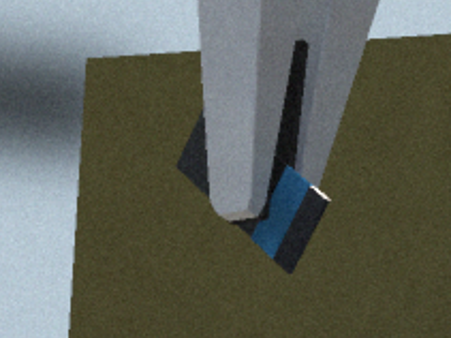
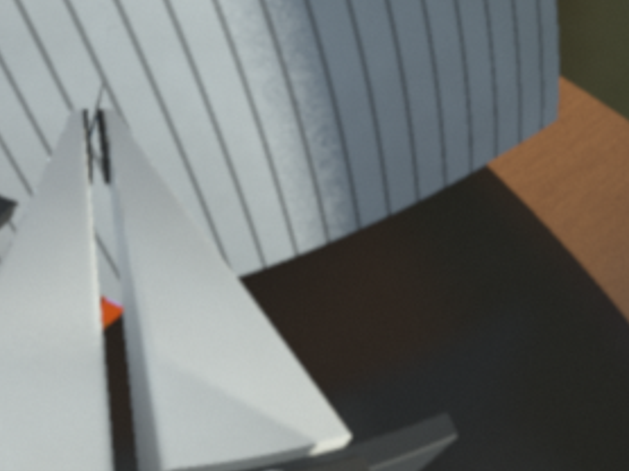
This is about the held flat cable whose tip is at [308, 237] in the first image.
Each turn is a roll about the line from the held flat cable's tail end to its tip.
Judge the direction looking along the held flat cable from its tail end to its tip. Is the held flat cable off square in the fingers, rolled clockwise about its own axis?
yes
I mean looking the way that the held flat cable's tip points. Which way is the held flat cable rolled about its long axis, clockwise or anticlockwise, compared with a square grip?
clockwise
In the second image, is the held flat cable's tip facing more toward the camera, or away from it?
away
